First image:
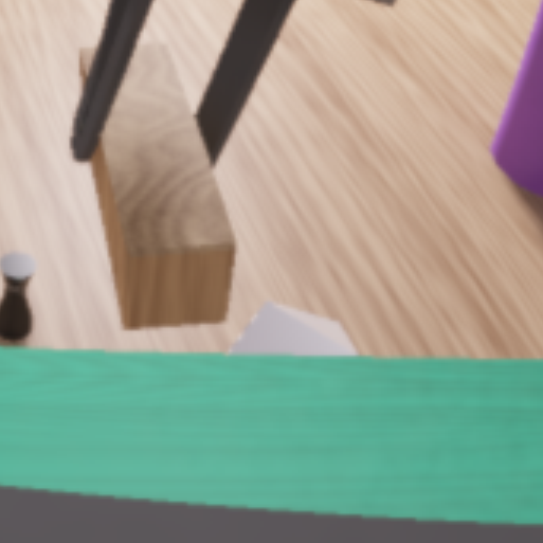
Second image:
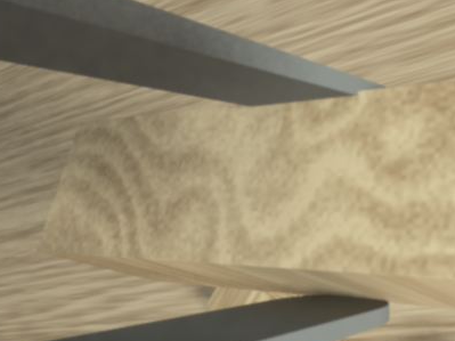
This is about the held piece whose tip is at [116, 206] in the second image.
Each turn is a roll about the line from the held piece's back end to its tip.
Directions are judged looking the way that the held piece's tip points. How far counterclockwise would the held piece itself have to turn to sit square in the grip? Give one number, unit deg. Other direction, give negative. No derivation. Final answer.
18.2
